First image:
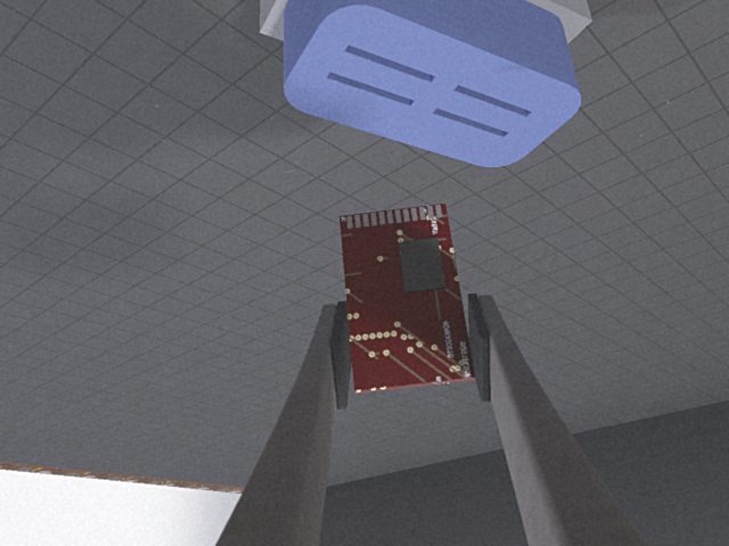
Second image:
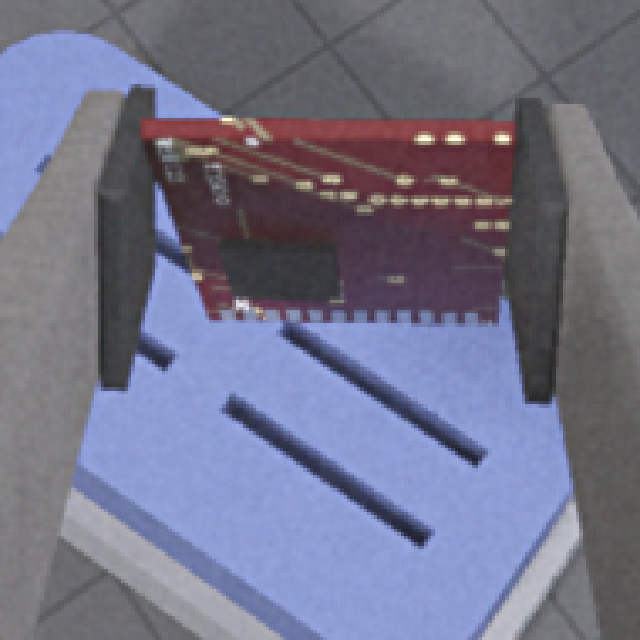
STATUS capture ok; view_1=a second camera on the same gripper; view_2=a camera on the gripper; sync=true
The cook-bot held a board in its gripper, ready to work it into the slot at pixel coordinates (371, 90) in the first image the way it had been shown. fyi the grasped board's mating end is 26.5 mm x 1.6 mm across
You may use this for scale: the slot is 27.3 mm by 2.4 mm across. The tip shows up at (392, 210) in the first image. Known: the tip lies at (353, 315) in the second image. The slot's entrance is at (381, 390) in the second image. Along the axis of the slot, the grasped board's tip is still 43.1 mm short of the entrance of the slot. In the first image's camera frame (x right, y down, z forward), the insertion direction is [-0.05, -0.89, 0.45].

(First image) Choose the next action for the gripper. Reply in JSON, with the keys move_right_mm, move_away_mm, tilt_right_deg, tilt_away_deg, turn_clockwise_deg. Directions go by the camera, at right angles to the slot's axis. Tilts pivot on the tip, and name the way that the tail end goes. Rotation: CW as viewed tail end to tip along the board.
{"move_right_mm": -2.8, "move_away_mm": 4.3, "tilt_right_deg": -2, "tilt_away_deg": 0, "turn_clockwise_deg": 33}

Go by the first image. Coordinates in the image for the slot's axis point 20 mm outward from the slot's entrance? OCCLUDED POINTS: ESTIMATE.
(376, 147)

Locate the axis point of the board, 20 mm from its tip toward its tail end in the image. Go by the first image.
(401, 283)

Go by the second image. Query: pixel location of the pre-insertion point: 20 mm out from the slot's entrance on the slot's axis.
(382, 341)

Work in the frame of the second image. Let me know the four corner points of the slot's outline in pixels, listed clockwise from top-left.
(288, 315), (488, 450), (476, 467), (276, 332)

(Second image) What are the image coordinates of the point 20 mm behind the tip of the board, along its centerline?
(343, 244)

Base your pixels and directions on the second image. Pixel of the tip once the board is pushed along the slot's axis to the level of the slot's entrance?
(355, 427)

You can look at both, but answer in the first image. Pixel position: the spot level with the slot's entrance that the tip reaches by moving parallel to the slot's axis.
(381, 78)

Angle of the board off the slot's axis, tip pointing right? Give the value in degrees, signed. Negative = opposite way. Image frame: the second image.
2
